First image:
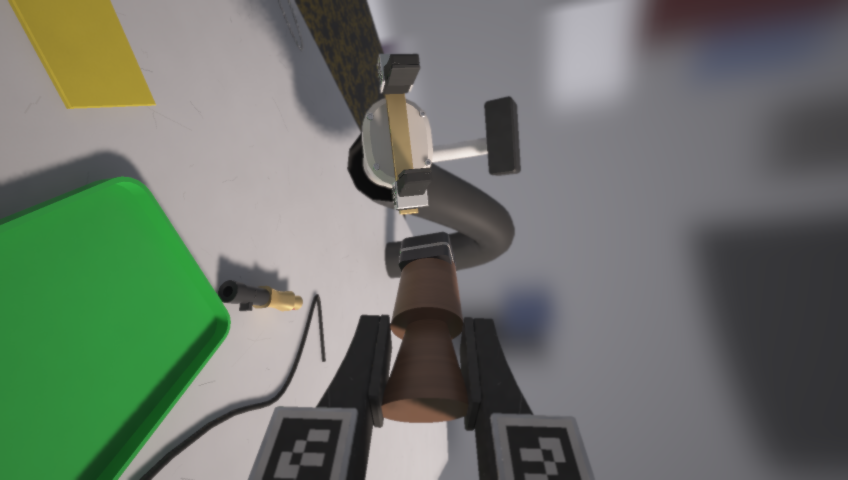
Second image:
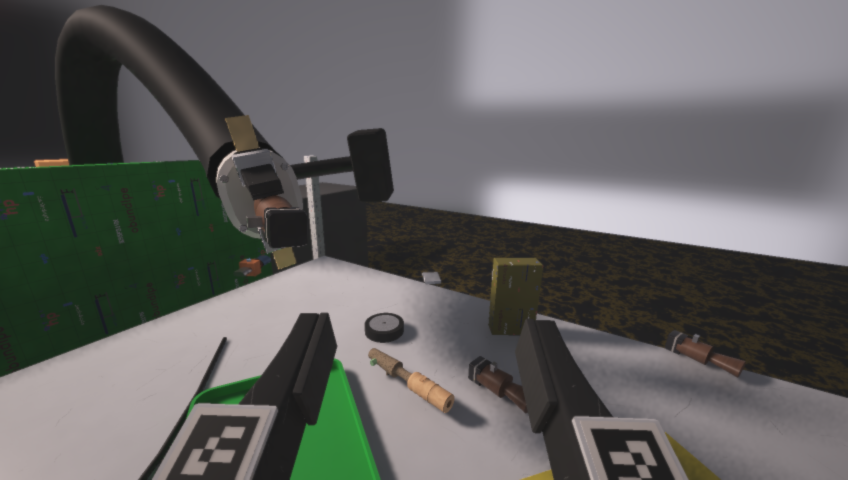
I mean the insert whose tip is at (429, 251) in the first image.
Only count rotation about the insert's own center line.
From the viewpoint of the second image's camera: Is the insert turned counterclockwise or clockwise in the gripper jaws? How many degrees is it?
clockwise, 14.6 degrees
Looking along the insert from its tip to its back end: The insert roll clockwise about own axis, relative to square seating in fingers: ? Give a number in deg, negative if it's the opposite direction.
14.6
